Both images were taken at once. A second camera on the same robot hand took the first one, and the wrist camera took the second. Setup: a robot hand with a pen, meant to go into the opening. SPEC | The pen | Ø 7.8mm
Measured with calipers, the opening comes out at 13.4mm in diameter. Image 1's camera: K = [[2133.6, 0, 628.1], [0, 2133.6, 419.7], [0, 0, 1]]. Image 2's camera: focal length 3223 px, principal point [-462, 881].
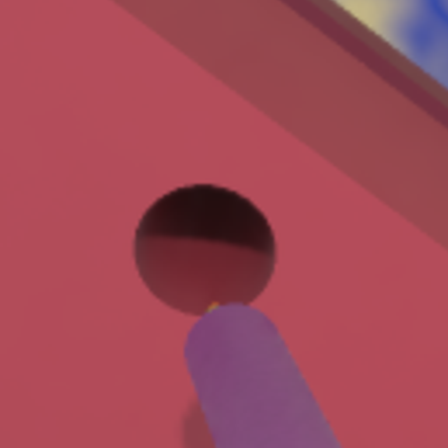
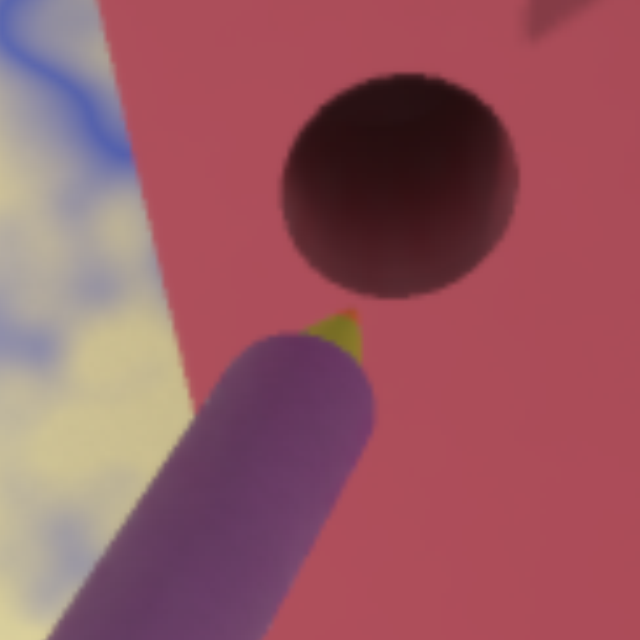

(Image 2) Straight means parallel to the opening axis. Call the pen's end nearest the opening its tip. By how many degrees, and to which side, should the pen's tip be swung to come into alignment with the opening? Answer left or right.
11.6 degrees, left
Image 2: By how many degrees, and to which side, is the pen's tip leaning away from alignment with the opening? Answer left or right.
11.6 degrees, right
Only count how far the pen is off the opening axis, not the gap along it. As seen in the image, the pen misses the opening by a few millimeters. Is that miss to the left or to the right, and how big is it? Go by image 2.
To the left, 3.1 mm
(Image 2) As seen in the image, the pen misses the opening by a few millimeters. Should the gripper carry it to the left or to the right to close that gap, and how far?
To the right, 3.1 mm
